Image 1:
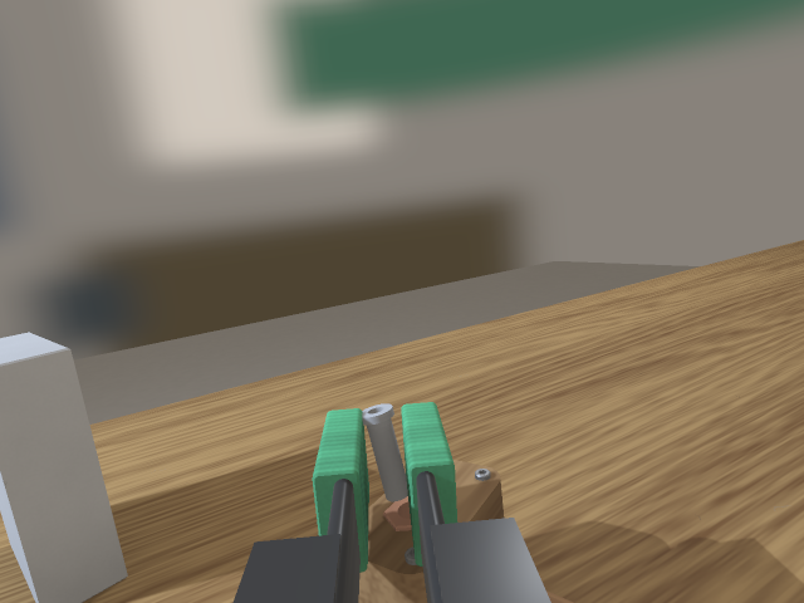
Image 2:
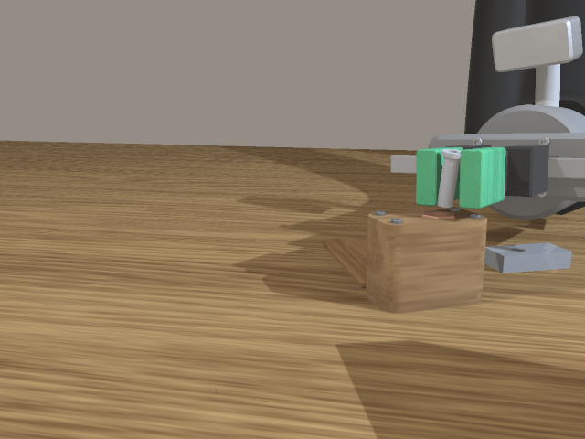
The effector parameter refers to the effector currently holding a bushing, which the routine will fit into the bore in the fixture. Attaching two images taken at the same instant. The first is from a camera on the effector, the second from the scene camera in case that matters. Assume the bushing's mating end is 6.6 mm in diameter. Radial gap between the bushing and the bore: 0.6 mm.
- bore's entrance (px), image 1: (412,509)
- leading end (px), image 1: (398,494)
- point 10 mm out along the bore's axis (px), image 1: (407,474)
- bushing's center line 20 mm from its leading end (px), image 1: (378,422)
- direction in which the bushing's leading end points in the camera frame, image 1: [0.25, 0.96, 0.10]
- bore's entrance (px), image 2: (438,213)
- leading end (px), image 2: (444,205)
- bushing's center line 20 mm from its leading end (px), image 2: (451,159)
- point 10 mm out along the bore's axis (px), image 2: (439,190)
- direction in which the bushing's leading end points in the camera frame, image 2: [-0.06, 0.94, 0.34]
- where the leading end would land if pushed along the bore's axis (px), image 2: (444,215)
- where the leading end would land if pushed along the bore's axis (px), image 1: (400,509)
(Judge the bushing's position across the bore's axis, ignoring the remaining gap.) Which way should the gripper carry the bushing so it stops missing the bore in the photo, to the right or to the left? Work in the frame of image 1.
It should carry it to the right.
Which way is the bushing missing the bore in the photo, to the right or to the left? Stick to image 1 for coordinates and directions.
It's missing it to the left.
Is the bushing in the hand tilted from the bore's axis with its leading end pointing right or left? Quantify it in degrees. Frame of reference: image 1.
right, 7°
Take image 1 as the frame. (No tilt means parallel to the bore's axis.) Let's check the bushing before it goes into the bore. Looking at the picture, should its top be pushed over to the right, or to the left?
Right
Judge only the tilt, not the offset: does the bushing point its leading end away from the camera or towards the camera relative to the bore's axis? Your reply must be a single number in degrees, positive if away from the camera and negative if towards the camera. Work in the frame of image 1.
-5
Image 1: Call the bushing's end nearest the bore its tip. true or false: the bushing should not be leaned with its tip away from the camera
false
